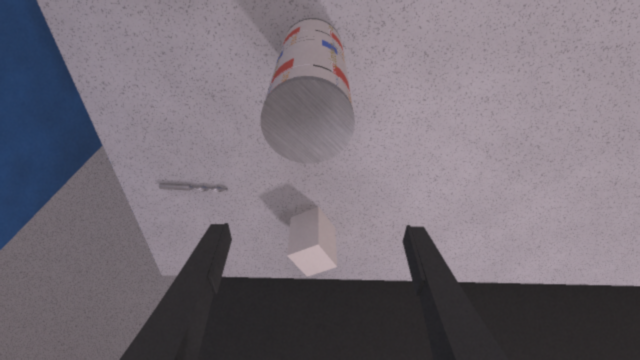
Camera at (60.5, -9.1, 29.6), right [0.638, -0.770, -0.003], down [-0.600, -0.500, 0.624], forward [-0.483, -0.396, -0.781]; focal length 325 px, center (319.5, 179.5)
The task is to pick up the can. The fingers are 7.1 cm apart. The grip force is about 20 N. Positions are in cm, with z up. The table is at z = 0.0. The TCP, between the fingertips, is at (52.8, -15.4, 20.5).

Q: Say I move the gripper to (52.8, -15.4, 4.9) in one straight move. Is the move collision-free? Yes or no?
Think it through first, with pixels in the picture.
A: Path of the gripper's tip: (317, 232) to (319, 82)
Height above the table: 20.5 cm to 4.9 cm
After 13.5 cm, the body of the gripper hits the can at (262, 131).
Answer: No

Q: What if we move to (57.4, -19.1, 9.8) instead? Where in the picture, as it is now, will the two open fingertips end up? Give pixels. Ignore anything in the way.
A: (353, 93) and (463, 95)

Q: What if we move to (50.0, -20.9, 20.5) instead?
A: (297, 306) and (434, 307)

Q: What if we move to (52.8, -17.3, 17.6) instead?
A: (276, 203) and (417, 205)

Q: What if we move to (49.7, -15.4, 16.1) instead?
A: (220, 200) and (346, 202)

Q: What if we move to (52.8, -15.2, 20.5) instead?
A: (226, 228) and (401, 230)

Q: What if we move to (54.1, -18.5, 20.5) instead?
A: (311, 247) and (477, 249)

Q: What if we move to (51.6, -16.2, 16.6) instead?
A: (248, 194) and (382, 196)

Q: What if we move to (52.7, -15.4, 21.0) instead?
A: (226, 241) and (404, 243)
